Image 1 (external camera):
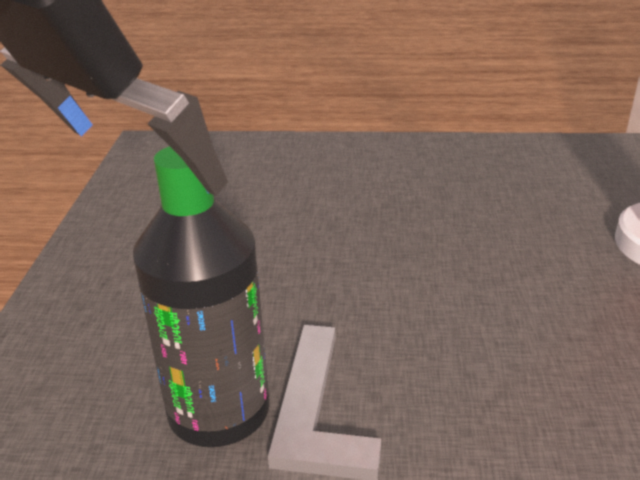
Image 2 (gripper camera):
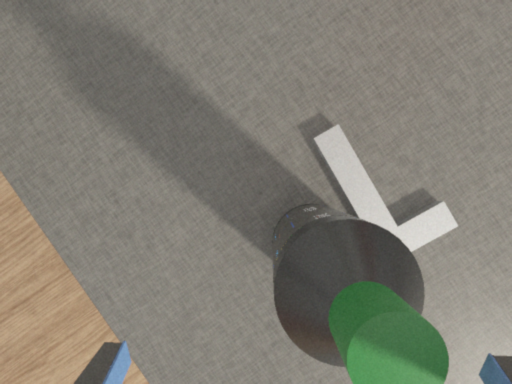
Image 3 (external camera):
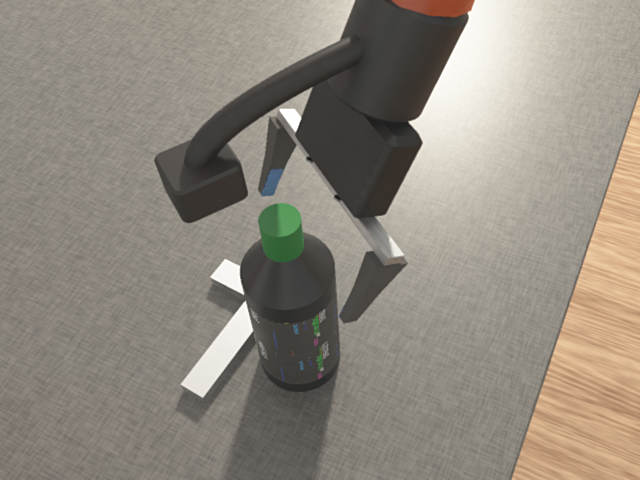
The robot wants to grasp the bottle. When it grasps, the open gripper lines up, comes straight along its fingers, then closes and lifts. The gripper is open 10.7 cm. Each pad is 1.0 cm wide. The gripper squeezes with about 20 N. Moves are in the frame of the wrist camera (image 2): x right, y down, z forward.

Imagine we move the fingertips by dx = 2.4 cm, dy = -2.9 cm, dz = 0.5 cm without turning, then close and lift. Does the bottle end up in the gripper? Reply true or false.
false

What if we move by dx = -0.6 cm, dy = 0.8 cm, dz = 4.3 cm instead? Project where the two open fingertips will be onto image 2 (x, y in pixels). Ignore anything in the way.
[153, 320] and [397, 327]
